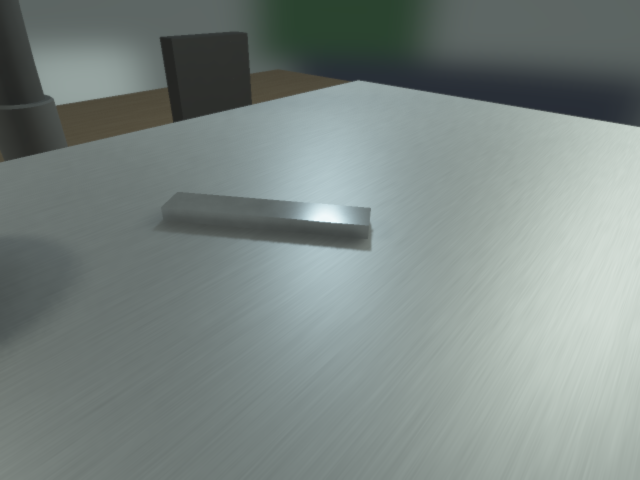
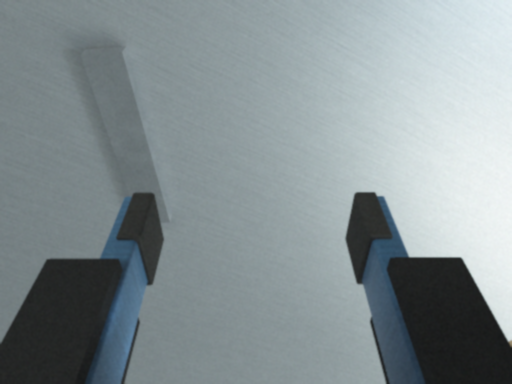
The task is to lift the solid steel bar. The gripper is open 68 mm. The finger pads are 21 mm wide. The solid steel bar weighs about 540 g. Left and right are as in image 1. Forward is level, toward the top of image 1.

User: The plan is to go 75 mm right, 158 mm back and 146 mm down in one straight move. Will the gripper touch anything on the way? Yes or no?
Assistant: No
